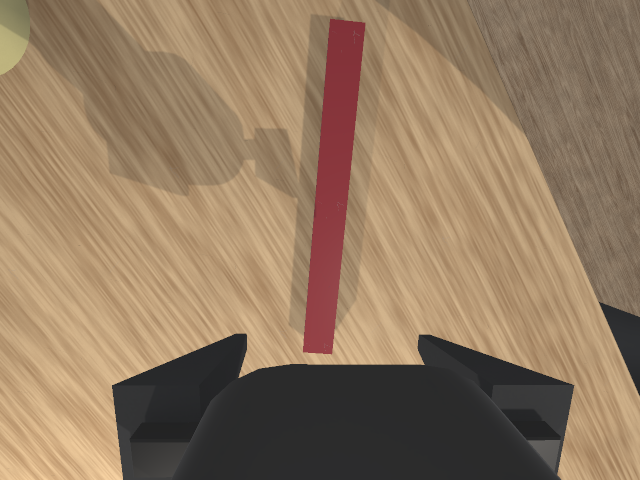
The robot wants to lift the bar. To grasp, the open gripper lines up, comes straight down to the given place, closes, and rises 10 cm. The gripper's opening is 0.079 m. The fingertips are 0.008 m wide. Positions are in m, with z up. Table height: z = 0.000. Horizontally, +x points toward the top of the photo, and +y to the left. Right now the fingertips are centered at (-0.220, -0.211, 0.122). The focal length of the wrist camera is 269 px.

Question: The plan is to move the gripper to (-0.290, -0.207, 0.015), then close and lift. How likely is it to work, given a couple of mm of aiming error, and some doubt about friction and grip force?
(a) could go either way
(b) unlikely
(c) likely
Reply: a
